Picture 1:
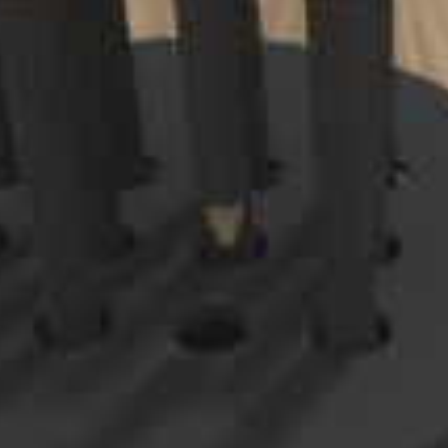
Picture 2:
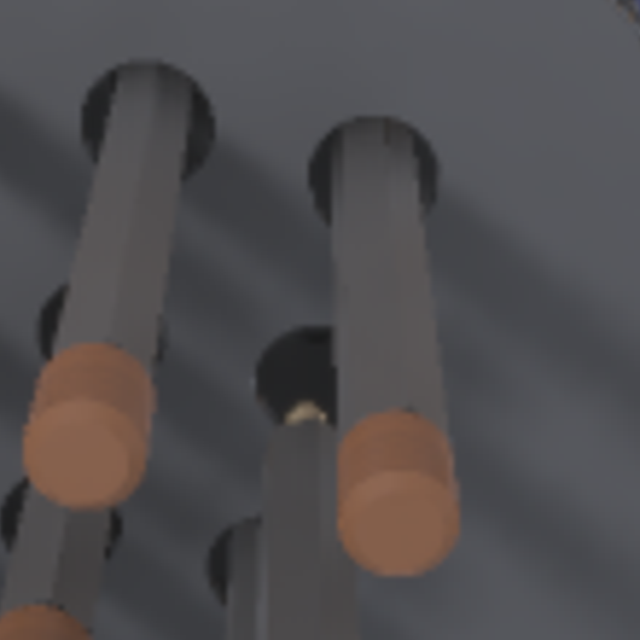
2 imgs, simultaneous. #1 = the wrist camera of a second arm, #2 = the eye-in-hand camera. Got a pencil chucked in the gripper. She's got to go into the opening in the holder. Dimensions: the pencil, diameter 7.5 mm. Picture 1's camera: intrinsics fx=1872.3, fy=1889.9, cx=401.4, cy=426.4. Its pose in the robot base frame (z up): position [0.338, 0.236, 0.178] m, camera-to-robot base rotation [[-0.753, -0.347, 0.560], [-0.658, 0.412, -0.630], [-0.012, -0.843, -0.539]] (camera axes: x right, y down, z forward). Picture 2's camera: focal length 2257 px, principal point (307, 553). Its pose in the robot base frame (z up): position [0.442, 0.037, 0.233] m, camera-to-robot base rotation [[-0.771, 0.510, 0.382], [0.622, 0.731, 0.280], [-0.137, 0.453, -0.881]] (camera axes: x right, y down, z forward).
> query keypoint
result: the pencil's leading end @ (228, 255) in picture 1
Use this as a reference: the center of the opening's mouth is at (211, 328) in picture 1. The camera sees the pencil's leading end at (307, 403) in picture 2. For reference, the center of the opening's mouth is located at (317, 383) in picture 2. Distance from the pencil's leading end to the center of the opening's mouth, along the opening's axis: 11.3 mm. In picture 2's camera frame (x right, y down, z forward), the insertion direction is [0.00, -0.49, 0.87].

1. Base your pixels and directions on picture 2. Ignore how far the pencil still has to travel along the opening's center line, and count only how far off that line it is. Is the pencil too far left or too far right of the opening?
left
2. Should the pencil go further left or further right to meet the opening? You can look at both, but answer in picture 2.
right
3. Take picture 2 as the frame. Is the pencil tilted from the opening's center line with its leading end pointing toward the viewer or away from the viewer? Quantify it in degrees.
0.0 deg
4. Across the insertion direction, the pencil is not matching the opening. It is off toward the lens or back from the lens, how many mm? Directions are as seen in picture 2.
Toward the lens, 3.4 mm.
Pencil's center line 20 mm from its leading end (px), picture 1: (215, 128)
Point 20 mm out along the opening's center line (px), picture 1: (198, 208)
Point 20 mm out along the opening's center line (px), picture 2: (318, 486)
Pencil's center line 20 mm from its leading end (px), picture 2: (307, 515)
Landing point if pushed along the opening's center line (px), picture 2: (307, 348)
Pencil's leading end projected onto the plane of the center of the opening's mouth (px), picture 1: (234, 321)
